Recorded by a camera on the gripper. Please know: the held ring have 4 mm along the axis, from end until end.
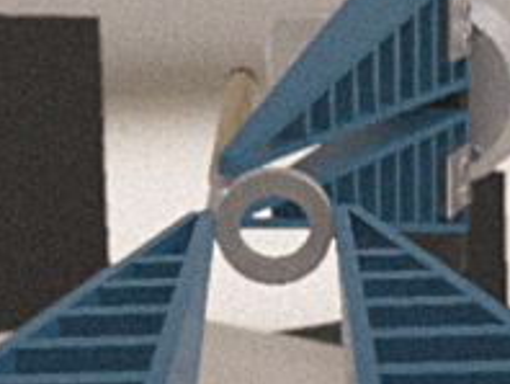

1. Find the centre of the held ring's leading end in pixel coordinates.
(274, 222)
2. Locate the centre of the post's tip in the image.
(223, 209)
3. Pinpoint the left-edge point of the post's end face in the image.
(210, 208)
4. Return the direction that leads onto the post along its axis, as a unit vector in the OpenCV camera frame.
[-0.01, -0.26, 0.96]
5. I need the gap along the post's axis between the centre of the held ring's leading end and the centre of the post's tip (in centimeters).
3.00
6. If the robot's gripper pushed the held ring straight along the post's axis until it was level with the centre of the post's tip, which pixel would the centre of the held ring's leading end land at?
(274, 173)
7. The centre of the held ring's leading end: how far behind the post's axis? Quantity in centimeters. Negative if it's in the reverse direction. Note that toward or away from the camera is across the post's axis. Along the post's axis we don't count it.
-0.75
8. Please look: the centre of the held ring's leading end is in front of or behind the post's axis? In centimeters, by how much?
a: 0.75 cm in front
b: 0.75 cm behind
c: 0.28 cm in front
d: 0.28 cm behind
a
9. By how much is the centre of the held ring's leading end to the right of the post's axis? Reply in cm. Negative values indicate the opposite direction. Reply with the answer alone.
0.90
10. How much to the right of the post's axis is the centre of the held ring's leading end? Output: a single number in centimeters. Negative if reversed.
0.90
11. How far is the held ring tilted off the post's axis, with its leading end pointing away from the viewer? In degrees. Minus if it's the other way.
0
